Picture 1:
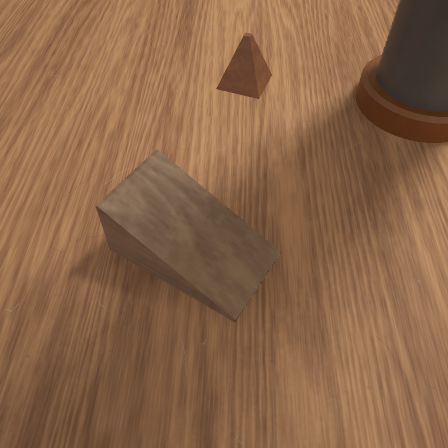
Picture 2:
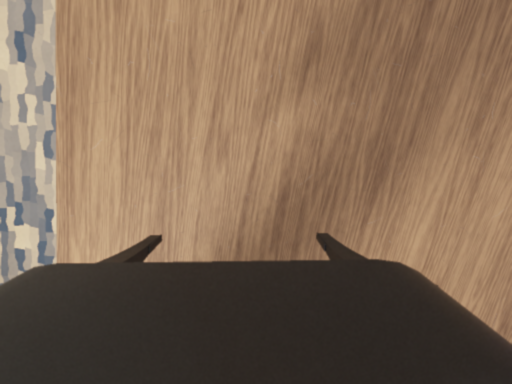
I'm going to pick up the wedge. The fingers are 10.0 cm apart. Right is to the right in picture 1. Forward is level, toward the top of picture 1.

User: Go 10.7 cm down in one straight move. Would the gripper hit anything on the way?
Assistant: No.
